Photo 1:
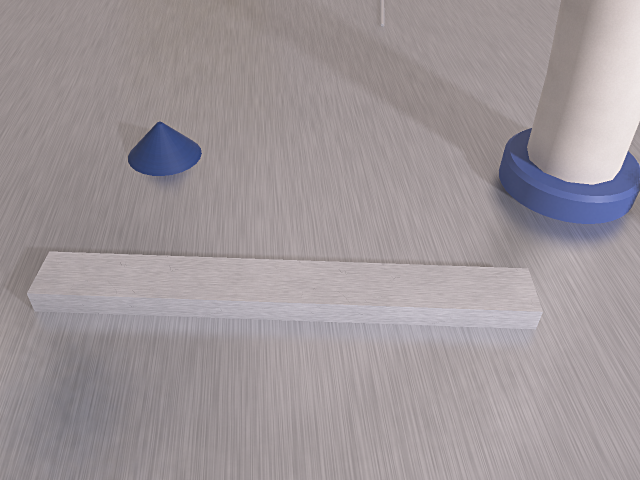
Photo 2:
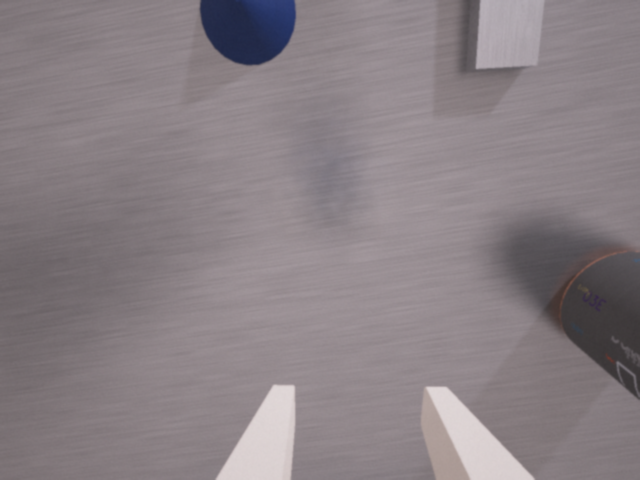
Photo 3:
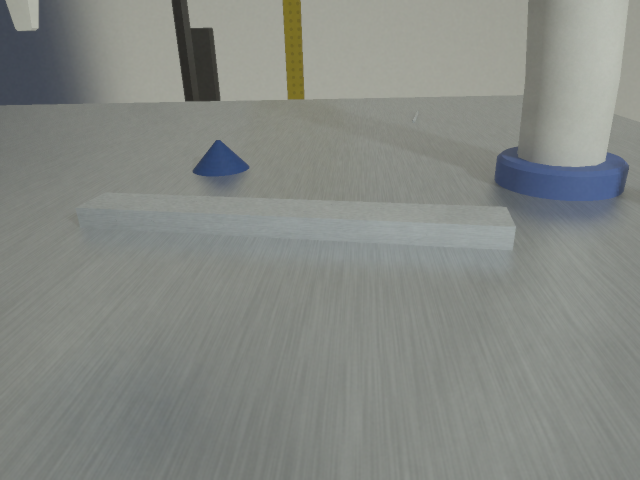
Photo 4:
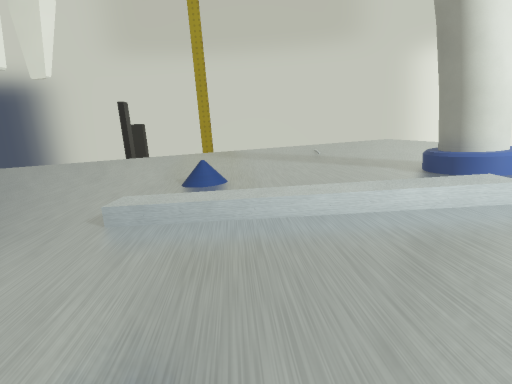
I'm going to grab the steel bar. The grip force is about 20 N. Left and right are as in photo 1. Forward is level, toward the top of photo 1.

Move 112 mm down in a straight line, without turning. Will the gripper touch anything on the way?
No.
